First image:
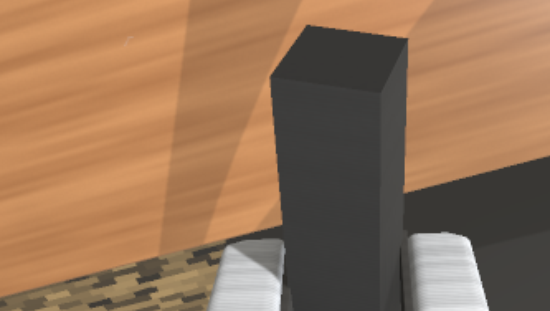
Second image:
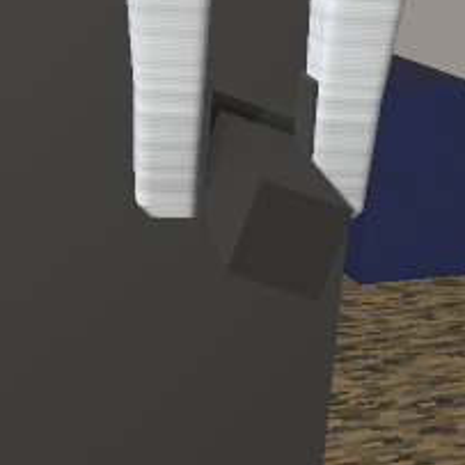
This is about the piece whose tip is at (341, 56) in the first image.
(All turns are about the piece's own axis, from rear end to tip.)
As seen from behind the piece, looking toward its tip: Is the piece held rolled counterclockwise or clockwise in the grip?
counterclockwise
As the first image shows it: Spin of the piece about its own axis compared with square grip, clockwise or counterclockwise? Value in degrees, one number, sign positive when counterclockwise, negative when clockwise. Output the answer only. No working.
-17
